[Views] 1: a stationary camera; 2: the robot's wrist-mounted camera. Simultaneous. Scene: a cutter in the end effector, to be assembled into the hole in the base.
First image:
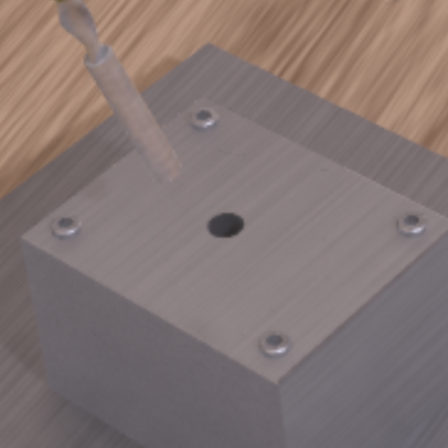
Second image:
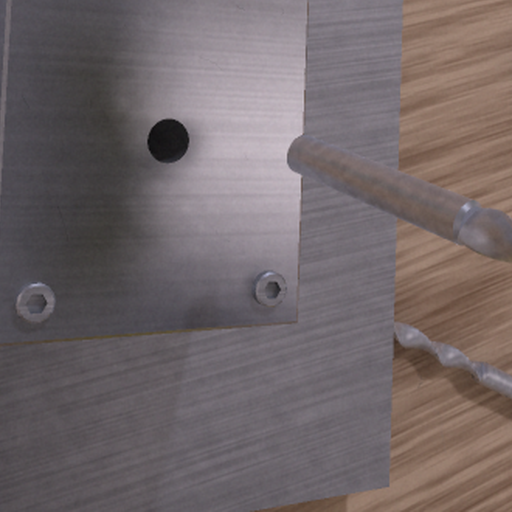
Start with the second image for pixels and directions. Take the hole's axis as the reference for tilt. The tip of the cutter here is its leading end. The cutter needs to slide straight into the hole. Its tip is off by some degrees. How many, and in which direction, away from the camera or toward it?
14 degrees, toward the camera.

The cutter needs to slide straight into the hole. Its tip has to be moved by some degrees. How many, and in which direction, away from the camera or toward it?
14 degrees, away from the camera.

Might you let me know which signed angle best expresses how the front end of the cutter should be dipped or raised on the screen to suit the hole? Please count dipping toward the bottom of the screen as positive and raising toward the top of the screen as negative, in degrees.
+11°

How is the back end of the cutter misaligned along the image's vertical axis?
Tilted down

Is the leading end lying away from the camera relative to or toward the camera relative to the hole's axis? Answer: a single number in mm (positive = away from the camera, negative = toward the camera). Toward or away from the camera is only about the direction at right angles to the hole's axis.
10.3

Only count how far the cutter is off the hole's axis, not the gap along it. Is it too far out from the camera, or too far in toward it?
Too far out from the camera, 10.3 mm.

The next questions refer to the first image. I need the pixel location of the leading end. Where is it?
[169, 173]

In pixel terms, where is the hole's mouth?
[225, 225]

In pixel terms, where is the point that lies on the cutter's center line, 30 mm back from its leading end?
[88, 39]

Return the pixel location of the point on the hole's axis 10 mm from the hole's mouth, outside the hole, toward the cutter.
[219, 179]

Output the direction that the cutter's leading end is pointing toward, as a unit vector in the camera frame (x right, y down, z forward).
[0.39, 0.74, 0.55]

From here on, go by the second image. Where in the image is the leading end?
[299, 152]

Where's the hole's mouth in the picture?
[168, 141]

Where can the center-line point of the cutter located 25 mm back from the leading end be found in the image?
[456, 218]

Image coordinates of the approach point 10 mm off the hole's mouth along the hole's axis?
[197, 144]

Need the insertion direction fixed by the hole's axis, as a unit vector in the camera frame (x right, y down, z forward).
[-0.44, 0.04, 0.89]

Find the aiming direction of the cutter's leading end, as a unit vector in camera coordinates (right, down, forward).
[-0.61, -0.18, 0.77]

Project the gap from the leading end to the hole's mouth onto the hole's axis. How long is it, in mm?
18.4 mm

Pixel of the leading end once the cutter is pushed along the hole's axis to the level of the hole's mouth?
[235, 144]

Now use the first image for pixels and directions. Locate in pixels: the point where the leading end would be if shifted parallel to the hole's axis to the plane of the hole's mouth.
[181, 259]
